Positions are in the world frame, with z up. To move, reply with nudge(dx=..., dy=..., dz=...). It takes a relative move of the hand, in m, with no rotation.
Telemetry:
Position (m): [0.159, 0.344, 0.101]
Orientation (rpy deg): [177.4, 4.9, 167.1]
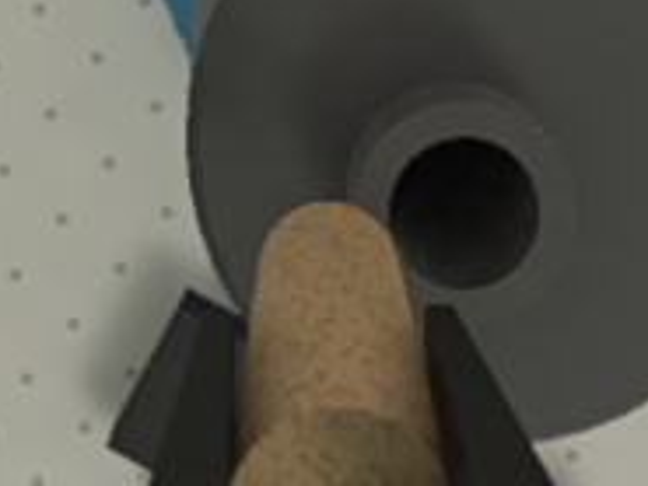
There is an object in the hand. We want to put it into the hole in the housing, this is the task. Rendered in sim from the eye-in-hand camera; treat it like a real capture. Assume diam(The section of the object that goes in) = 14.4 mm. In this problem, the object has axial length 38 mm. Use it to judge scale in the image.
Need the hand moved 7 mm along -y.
nudge(dx=0.000, dy=-0.007, dz=0.000)
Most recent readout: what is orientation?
[177.4, 4.9, 167.1]
